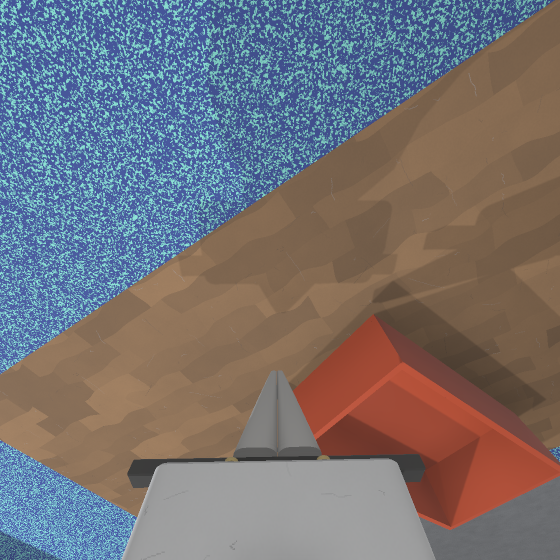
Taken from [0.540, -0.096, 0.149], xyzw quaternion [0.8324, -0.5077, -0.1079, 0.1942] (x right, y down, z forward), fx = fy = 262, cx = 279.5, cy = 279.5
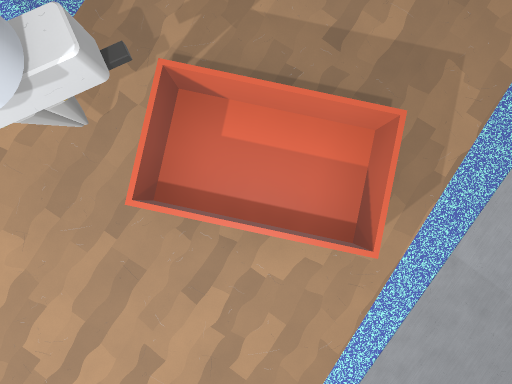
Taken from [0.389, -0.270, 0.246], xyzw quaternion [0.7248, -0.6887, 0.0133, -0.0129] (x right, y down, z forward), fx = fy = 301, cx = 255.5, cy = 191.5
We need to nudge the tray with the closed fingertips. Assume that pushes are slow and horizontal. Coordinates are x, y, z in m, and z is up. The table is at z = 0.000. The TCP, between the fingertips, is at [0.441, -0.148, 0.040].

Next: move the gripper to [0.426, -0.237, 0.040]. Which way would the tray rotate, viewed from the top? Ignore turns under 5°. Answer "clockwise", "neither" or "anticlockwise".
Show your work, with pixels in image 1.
The push goes from [276, 376] to [388, 435].
In image 1, it goes mostly right.
The center of mass is at [411, 424]. Projected to the push's height, it's at [427, 456].
The push's line passes through the center of mass.
Pushing right, through the center of mass, slides it with almost no turn.
Answer: neither

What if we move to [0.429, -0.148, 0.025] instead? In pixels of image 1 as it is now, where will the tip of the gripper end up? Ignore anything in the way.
[268, 370]

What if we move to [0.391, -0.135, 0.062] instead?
[215, 459]

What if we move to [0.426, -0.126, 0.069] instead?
[220, 430]

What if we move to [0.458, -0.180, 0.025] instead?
[336, 357]

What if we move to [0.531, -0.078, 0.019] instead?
[230, 154]

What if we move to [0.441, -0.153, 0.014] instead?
[284, 348]
